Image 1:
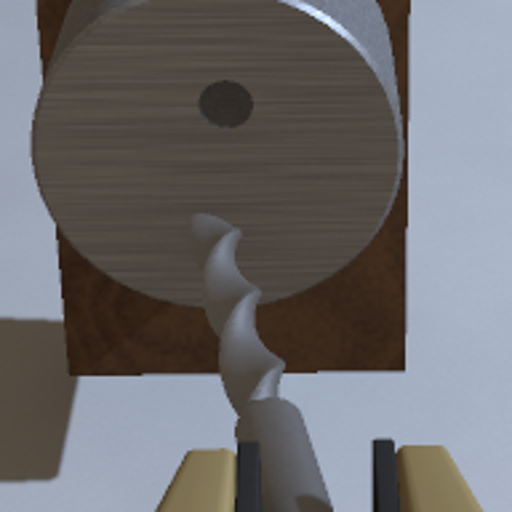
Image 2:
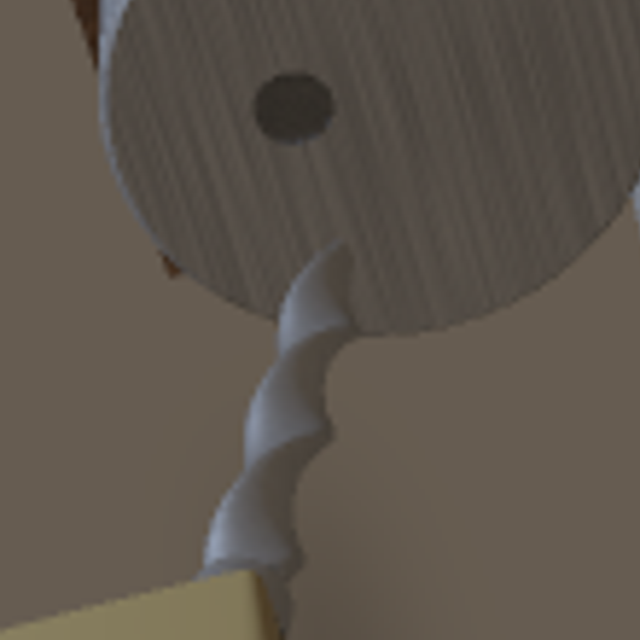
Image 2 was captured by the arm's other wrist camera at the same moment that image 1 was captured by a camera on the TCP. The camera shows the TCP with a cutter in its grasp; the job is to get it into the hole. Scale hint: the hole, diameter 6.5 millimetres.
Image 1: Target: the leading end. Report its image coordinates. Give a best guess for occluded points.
x=212, y=227
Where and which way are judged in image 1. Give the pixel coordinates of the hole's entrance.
x=225, y=104
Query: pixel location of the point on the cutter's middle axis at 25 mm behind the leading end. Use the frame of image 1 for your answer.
x=244, y=341
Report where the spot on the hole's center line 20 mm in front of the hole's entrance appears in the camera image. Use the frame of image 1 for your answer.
x=217, y=195
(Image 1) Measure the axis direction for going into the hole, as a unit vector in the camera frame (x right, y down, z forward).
[0.00, -0.37, 0.93]
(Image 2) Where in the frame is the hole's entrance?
x=293, y=108
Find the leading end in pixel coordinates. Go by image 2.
x=334, y=276
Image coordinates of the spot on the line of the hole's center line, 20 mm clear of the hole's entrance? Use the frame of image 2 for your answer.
x=312, y=242
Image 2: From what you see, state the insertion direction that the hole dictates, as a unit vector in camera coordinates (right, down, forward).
[0.00, -0.37, 0.93]
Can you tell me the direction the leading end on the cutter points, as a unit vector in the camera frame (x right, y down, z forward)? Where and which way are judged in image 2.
[0.20, -0.25, 0.95]
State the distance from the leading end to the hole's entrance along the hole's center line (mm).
24.4
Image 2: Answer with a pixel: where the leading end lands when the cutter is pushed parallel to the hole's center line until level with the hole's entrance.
x=308, y=109
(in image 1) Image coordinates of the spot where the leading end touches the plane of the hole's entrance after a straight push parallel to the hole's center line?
x=222, y=113
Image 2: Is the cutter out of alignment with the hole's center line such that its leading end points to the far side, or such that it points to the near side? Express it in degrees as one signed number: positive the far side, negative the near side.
8
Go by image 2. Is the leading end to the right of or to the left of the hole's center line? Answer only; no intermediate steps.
right
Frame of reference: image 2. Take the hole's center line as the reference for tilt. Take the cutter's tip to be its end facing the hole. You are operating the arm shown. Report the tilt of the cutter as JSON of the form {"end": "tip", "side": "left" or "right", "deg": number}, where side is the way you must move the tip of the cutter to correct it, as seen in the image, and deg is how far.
{"end": "tip", "side": "left", "deg": 11}
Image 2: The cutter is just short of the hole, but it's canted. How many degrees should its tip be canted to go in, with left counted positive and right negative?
+11°
